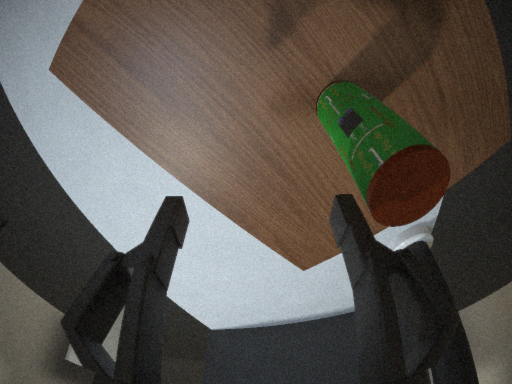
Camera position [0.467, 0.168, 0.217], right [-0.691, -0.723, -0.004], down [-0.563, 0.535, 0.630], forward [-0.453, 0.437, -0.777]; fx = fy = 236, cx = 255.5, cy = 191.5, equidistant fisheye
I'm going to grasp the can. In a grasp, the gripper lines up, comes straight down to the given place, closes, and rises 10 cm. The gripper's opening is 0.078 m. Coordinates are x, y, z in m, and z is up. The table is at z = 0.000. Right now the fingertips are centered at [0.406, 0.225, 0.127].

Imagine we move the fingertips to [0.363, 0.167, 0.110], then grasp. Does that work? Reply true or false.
true

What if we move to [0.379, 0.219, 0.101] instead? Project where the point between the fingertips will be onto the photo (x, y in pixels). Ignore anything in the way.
[293, 198]

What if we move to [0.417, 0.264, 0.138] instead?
[193, 244]

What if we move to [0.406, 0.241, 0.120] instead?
[238, 214]

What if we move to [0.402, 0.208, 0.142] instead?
[292, 215]
